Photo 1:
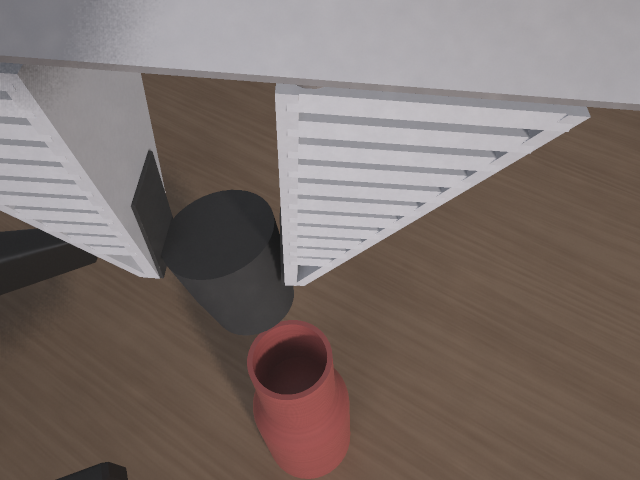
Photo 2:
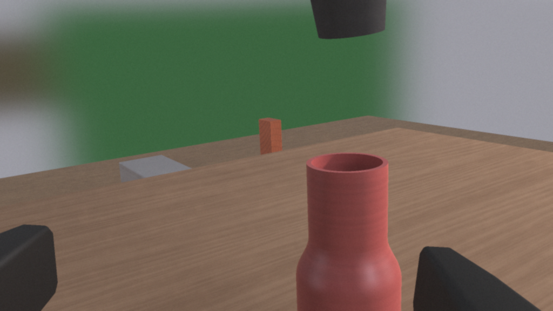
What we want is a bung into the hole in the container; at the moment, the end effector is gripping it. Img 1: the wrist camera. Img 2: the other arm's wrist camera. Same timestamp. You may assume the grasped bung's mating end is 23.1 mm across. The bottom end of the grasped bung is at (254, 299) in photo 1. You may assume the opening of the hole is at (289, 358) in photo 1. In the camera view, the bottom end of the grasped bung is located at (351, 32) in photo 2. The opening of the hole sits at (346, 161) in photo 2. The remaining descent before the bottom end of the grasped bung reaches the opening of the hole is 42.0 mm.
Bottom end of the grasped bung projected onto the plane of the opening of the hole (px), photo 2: (352, 165)
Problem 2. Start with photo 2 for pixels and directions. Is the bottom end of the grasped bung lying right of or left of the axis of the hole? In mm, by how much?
Right, 2 mm
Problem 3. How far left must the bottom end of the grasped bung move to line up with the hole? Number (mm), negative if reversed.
2
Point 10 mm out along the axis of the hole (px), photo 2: (346, 132)
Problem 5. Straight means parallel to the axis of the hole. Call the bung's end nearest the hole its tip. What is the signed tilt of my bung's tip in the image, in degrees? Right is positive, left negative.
4.5°
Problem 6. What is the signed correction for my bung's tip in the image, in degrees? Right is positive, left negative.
-4.5°
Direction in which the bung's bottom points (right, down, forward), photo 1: [0.17, 0.62, 0.77]
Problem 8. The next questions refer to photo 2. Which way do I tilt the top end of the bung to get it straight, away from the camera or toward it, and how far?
Away from the camera, 7.2 degrees
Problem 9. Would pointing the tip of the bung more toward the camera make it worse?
No
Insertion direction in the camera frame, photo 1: [0.03, 0.59, 0.81]
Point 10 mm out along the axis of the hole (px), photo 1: (286, 344)
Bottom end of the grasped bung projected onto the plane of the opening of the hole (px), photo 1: (275, 366)
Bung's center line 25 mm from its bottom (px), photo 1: (219, 234)
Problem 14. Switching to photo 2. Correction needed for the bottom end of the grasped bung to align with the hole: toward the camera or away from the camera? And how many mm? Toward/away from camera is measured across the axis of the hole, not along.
Away, 5 mm
